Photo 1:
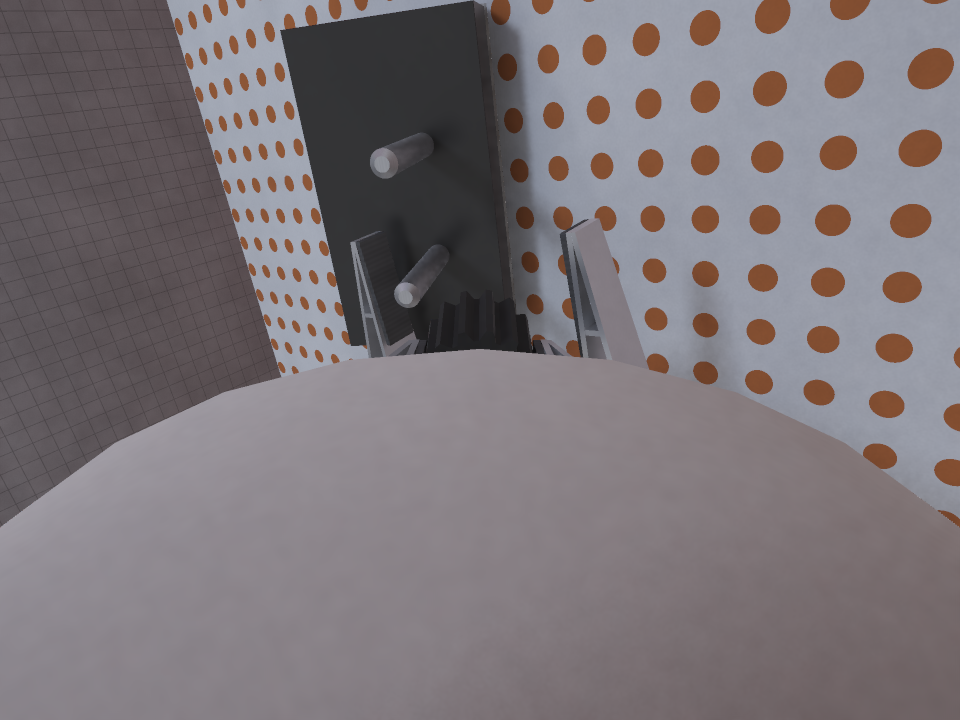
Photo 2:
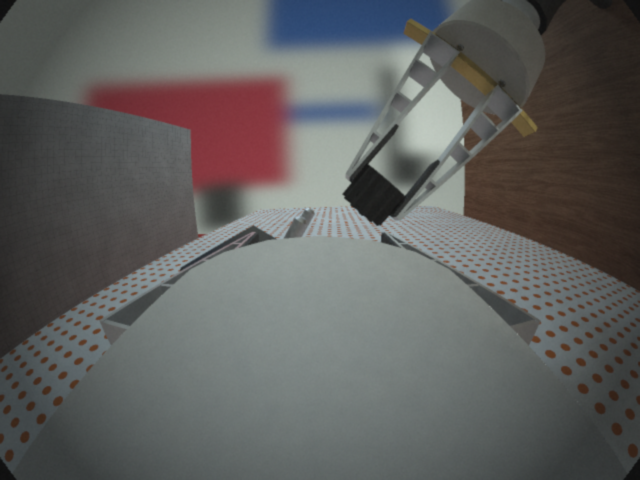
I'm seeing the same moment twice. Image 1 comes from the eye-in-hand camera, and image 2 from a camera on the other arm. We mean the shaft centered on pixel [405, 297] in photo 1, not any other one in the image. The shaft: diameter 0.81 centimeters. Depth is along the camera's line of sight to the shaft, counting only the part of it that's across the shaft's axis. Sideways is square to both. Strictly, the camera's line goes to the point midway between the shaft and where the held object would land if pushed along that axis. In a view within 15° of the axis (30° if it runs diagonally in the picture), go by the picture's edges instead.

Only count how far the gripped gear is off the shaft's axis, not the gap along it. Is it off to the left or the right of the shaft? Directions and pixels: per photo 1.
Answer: right

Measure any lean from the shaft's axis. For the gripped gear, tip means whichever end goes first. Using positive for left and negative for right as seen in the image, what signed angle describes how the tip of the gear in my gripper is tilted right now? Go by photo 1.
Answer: 11.3°

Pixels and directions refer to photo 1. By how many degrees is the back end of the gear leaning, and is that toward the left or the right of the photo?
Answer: 11.3°, toward the right.

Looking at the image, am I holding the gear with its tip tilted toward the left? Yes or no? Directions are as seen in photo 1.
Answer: Yes
